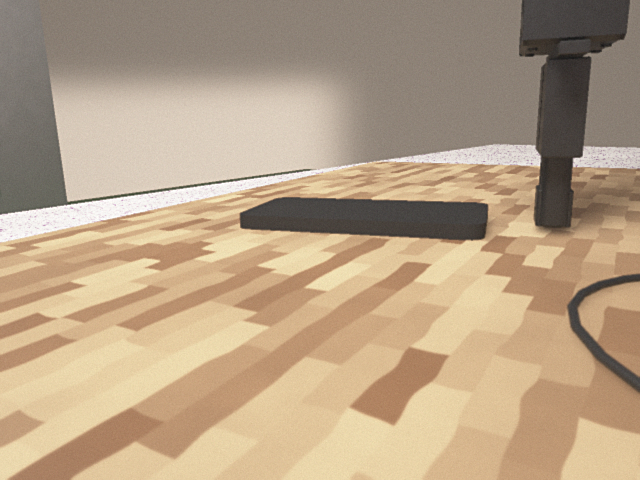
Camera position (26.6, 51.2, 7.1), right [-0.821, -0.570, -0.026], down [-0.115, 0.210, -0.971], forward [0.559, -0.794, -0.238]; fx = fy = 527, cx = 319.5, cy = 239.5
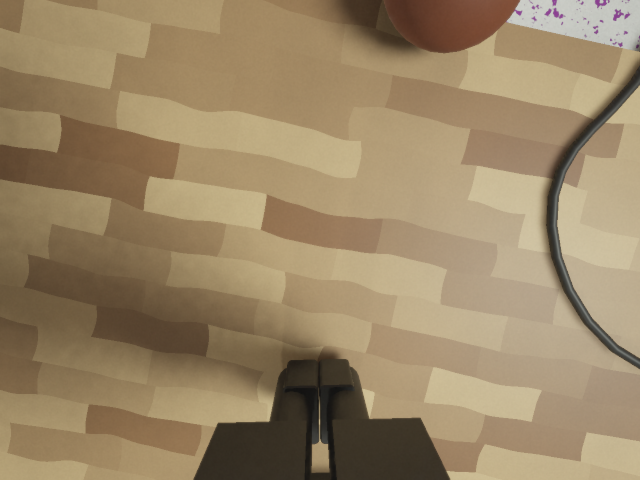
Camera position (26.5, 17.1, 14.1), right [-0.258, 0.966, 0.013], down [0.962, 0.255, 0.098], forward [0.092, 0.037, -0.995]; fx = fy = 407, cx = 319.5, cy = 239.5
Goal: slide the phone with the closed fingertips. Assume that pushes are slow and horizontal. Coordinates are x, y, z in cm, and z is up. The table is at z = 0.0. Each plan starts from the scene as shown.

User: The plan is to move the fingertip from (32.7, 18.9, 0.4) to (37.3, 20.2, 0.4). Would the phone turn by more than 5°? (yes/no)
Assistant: no

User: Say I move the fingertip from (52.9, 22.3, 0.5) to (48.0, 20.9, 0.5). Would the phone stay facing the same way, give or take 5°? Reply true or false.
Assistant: false

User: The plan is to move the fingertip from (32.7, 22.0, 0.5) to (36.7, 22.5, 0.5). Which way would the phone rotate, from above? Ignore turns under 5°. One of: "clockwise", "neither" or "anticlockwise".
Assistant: neither
